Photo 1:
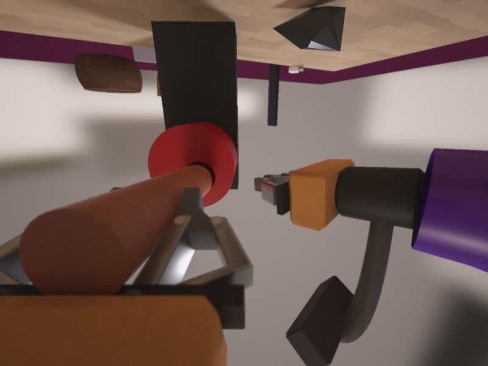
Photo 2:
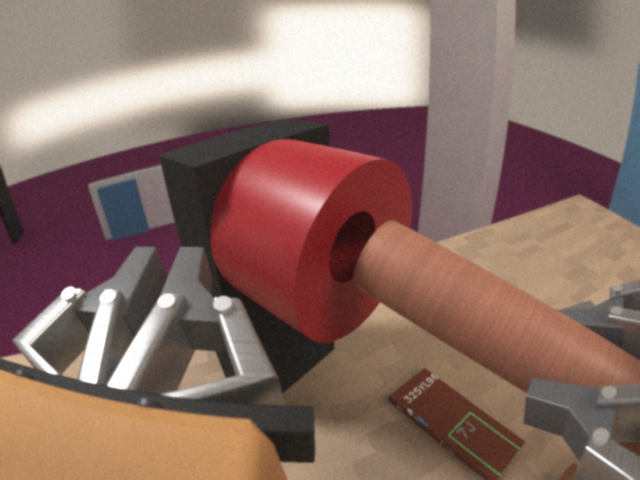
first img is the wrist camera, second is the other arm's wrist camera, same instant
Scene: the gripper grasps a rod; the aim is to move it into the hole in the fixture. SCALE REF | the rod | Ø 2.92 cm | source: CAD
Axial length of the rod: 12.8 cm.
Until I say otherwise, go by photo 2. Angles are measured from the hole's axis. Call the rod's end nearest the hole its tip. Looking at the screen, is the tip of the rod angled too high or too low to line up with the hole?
Too high
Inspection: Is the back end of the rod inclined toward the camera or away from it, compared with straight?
The back end is inclined 6° away from the camera.
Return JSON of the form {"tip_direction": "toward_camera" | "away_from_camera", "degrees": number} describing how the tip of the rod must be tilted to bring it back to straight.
{"tip_direction": "away_from_camera", "degrees": 6}
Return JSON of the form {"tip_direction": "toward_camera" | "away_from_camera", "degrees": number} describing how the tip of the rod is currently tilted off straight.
{"tip_direction": "toward_camera", "degrees": 6}
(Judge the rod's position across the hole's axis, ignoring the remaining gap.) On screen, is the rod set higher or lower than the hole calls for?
higher
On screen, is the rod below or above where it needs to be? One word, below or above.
above
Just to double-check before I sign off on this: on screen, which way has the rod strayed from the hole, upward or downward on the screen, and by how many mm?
Upward, 0.9 mm
